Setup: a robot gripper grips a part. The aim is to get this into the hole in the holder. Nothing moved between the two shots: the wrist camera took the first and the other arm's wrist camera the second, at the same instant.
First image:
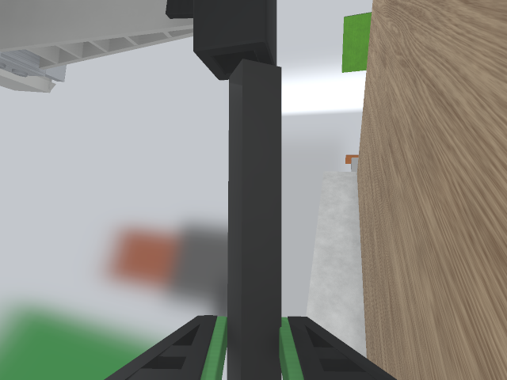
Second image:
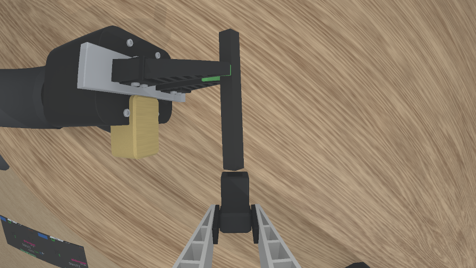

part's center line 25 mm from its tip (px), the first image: [253, 187]
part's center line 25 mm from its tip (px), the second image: [232, 125]
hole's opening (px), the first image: [238, 64]
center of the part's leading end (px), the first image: [254, 72]
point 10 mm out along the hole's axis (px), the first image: [238, 108]
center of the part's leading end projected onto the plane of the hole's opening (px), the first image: [254, 60]
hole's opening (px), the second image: [234, 174]

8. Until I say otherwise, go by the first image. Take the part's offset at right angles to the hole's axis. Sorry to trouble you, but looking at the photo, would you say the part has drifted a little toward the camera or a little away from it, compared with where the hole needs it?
toward
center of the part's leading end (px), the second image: [233, 168]

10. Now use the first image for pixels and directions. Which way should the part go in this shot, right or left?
It should go left.

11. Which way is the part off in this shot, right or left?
It's off to the right.
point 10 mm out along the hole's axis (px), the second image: [234, 157]

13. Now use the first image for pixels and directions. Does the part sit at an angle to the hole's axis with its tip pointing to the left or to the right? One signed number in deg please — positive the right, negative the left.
0

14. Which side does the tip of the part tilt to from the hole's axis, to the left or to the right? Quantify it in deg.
0°
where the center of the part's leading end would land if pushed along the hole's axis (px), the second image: [233, 173]

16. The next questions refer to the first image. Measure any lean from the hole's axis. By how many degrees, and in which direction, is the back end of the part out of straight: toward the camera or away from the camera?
2°, toward the camera
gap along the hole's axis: 2.5 mm
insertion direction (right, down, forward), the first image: [0.00, -1.00, 0.02]

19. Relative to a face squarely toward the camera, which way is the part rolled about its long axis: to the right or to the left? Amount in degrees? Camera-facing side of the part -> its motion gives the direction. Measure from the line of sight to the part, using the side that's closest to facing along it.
23° right

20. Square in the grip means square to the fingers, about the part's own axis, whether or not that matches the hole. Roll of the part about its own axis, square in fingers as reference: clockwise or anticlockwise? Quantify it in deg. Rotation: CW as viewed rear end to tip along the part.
23° clockwise
